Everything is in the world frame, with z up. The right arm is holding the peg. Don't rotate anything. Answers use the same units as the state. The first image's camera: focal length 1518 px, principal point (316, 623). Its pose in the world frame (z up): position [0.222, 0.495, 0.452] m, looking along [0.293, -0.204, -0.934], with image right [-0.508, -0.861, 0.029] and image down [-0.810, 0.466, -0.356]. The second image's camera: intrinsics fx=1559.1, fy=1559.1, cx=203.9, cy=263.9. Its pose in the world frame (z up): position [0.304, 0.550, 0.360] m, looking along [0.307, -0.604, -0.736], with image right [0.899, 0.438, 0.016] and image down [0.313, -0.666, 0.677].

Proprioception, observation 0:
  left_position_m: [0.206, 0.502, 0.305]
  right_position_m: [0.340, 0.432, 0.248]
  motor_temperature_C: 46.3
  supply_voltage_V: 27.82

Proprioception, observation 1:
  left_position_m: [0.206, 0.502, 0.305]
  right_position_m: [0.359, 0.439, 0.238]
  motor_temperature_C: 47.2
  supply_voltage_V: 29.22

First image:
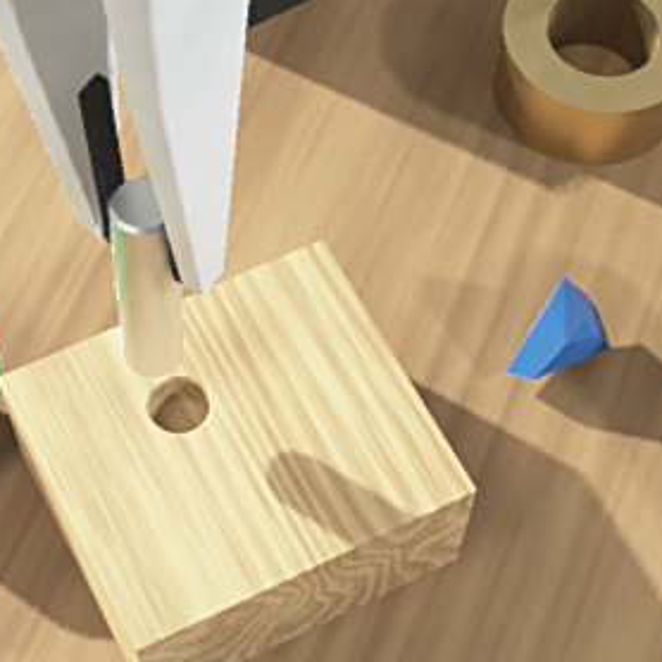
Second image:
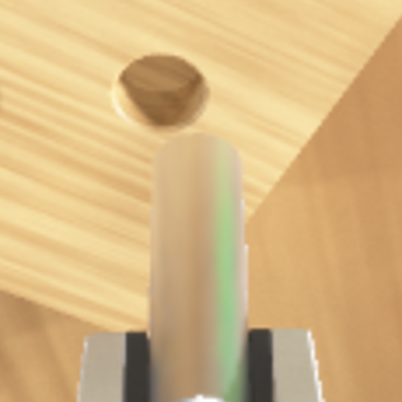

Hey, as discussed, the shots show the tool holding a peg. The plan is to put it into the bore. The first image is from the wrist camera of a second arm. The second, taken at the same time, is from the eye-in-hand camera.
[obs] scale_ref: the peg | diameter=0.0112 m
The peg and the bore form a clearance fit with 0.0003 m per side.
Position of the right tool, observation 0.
[0.340, 0.432, 0.248]
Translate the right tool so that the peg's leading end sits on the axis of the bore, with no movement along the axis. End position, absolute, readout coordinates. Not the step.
[0.355, 0.437, 0.238]
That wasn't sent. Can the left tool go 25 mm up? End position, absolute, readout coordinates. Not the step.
[0.206, 0.502, 0.330]
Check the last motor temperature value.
47.2 C
